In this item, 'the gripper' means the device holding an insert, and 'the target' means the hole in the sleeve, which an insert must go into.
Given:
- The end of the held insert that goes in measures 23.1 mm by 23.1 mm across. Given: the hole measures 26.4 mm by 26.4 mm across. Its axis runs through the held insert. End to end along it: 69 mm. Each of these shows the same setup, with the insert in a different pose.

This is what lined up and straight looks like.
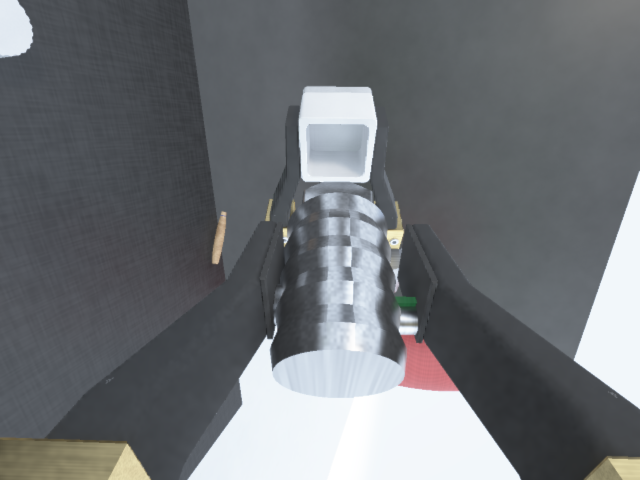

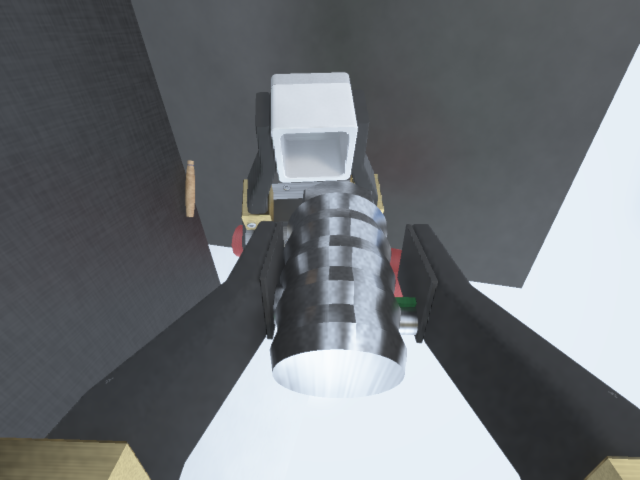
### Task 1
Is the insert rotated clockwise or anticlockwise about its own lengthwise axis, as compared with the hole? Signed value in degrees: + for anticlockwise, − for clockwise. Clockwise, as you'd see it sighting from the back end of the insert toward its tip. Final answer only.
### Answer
0
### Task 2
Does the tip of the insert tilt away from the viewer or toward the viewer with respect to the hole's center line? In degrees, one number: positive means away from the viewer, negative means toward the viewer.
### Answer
+16
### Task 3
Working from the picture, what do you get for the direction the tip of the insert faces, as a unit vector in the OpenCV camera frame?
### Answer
[0.03, -0.75, 0.66]

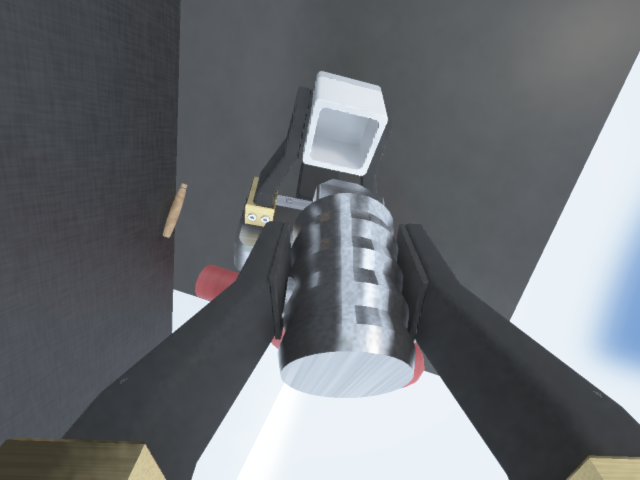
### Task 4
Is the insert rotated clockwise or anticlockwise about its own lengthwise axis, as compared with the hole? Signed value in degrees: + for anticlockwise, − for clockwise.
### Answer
0
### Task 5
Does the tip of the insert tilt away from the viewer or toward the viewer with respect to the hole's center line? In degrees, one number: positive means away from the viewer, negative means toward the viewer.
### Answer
0
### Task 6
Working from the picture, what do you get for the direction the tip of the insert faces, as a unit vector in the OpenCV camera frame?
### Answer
[0.03, -0.76, 0.65]

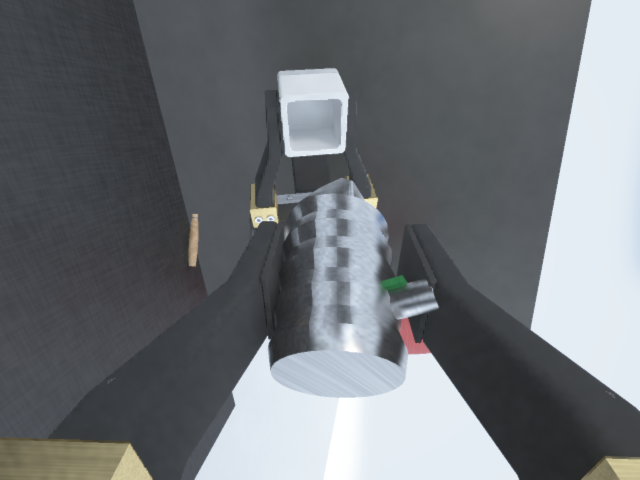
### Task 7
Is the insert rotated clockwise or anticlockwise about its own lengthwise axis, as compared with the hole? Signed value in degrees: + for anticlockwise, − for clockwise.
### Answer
+31
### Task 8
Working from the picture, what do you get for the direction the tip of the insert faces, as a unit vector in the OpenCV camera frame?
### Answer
[0.03, -0.75, 0.66]

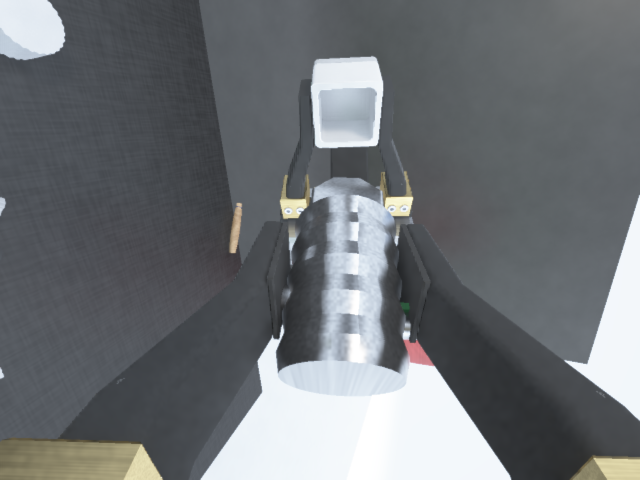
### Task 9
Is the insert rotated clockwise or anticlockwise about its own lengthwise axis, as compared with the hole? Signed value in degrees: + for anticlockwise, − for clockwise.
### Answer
-3
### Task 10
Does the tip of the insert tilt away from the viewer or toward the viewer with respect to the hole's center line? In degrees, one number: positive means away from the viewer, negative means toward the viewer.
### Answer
-4
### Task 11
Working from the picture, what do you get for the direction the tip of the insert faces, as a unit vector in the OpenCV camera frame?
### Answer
[0.06, -0.80, 0.60]

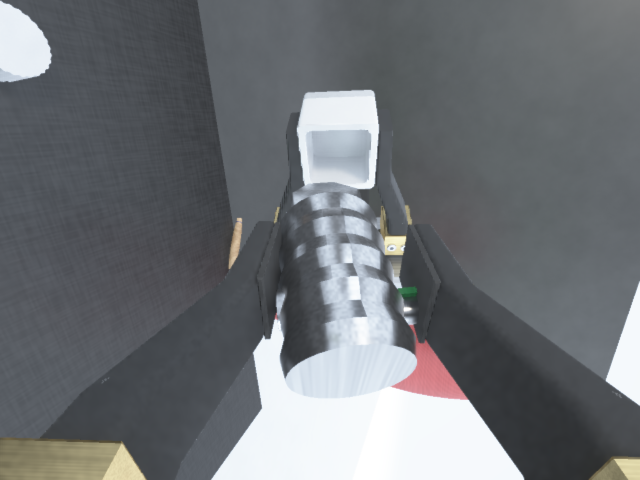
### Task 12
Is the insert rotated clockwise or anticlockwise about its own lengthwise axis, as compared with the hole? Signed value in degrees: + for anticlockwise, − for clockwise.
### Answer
-4
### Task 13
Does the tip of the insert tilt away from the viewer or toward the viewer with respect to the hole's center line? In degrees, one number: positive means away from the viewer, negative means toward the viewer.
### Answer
+1
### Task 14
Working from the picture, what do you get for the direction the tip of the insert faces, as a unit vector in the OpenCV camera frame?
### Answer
[-0.11, -0.74, 0.67]

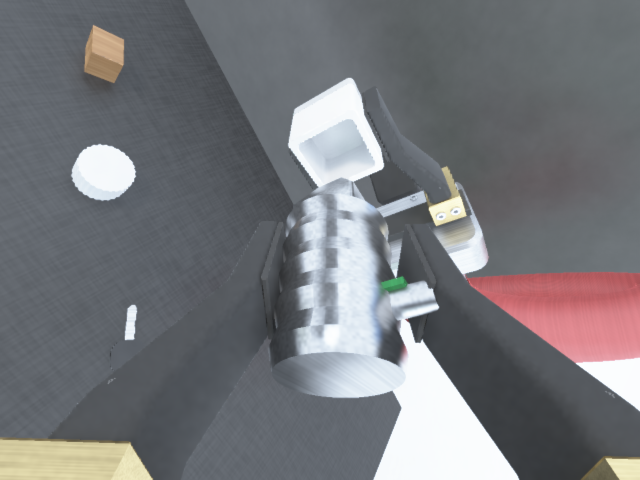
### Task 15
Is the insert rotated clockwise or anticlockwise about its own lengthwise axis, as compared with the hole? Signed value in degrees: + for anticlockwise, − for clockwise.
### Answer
0
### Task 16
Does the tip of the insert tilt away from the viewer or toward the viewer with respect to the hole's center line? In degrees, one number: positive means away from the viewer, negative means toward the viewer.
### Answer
0
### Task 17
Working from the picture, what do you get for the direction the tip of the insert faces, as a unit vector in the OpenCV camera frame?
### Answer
[0.02, -0.76, 0.65]

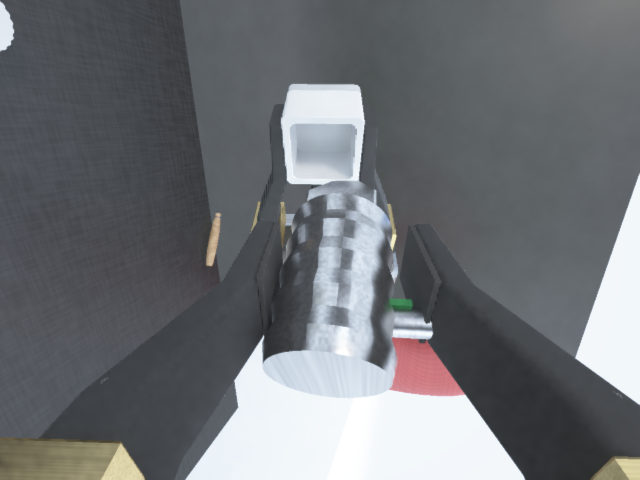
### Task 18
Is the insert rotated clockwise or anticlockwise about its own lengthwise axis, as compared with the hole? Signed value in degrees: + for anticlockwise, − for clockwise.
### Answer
+6
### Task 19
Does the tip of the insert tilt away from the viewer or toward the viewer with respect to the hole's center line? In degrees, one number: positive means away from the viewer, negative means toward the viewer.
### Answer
-1
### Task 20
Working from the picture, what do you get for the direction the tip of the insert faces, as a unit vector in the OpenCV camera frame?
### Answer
[0.11, -0.76, 0.64]
